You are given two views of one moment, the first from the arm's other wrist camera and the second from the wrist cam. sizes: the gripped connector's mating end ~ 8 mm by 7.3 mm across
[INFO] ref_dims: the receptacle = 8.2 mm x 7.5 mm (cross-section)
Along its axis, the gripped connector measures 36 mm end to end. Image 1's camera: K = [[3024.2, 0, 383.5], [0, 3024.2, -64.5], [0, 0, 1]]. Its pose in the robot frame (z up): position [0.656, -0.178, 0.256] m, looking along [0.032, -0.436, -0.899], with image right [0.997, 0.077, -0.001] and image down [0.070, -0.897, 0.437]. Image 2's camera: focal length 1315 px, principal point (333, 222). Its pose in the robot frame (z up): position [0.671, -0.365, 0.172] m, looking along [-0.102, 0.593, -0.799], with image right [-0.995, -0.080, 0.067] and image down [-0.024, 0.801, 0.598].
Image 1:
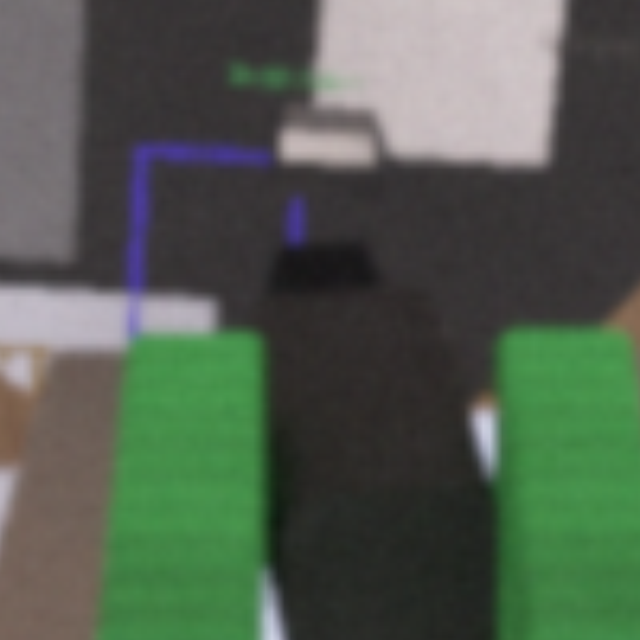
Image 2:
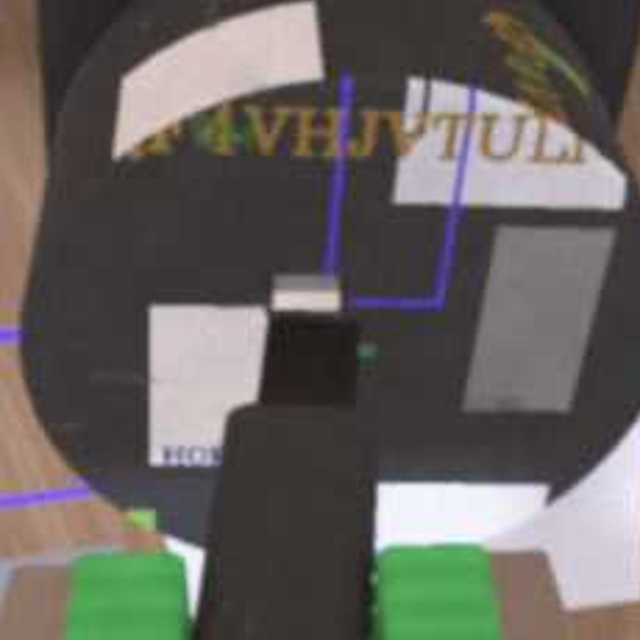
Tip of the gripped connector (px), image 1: (323, 289)
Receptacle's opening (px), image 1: (327, 153)
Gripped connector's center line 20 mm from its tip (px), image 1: (358, 444)
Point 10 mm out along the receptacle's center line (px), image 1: (325, 229)
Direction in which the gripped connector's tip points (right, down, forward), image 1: [-0.13, -0.36, 0.92]
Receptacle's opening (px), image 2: (306, 306)
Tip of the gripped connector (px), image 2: (314, 346)
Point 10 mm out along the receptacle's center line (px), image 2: (312, 377)
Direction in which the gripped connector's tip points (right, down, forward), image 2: [0.06, -0.66, 0.75]
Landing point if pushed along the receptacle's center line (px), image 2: (307, 271)
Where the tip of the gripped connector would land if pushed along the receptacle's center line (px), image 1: (326, 207)

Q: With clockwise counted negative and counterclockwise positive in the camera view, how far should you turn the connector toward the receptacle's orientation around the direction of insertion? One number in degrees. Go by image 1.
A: -4°

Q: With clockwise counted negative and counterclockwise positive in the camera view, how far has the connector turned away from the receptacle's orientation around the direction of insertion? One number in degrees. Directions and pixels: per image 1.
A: +4°

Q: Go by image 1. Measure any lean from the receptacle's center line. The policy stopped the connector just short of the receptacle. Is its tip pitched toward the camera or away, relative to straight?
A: Its tip is pitched away from the camera.

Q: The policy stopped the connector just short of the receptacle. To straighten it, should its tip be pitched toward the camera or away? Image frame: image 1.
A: Its tip should be pitched toward the camera.

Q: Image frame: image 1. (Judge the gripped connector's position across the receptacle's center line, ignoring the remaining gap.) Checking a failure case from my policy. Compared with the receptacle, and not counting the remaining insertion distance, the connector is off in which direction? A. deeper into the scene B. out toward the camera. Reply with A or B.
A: A

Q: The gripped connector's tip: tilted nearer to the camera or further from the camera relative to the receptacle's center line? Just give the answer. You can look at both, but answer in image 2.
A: Nearer

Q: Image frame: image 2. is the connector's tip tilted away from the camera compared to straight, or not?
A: no
